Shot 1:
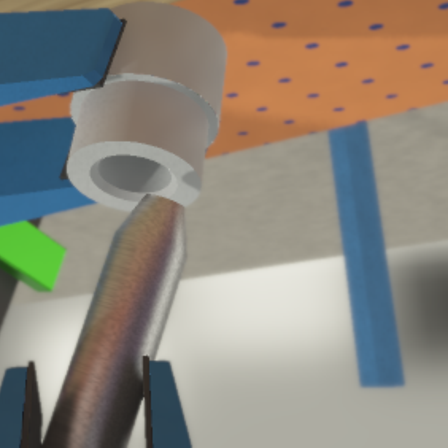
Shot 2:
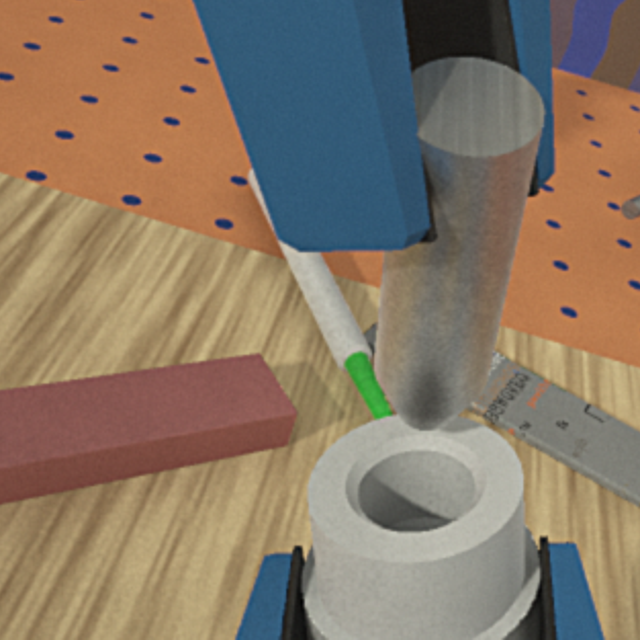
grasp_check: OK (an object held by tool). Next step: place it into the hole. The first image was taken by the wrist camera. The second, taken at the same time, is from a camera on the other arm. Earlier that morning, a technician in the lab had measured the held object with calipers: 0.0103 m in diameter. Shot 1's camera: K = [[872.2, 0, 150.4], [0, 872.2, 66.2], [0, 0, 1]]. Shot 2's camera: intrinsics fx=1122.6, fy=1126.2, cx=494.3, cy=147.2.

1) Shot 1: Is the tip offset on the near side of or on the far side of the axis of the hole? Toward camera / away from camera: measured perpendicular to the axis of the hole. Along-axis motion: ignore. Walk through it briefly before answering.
Shot 1: tip at (165, 201), hole at (133, 179)
Shot 2: tip at (426, 403), hole at (415, 480)
Let g be the gap along the axis, d the offset away from shot 1's camera, and s the offset to the right in shot 1
s ≈ 4.8 mm
In shot 1 it looks 2.2 mm out along the axis: 0.86 g + 0.51 d - 0.01 s = 2.2
In shot 2 it looks 6.7 mm out along the axis: 0.75 g - 0.46 d + 0.47 s = 6.7
Solving: g = 4.2 mm, d = -2.7 mm
So: Near side

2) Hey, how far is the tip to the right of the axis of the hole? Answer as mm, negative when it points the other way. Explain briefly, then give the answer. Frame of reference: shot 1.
Tip at (165, 201), hole at (133, 179)
Gap along the axis ≈ 4.2 mm
Pushed straight in, it lands at (169, 175)
Its miss has a component of 34.3 px right
Scale that way ≈ 7.15 px/mm
Offset = 34.3 / 7.15 = 4.8 mm
So: +4.8

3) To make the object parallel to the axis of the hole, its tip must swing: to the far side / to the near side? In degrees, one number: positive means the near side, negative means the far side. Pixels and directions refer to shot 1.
-19

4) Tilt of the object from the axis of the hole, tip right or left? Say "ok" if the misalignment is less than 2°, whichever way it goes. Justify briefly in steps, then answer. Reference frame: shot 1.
Tip at (165, 201)
30 mm back along its center line: (90, 428)
If it were straight, that would be at (130, 430)
The difference has a component of 40.1 px left
At about 8.37 px/mm, that's 40.1 / 8.37 = 4.8 mm
Its tail end leans asin(4.8 / 30) = 9° that way, so its tip points right
So: Right
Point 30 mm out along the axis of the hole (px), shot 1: (95, 393)
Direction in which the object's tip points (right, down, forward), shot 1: [0.32, -0.89, 0.32]
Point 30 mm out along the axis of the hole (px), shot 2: (395, 180)
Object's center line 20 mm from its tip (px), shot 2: (447, 263)
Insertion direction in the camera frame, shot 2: [0.02, 0.91, 0.42]
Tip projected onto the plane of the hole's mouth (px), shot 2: (428, 440)

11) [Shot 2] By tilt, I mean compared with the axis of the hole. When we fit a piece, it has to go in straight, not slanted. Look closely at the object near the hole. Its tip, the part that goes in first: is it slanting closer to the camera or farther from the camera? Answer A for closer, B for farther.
B

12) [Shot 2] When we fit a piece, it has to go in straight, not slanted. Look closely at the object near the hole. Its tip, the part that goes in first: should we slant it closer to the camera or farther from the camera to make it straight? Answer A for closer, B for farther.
A
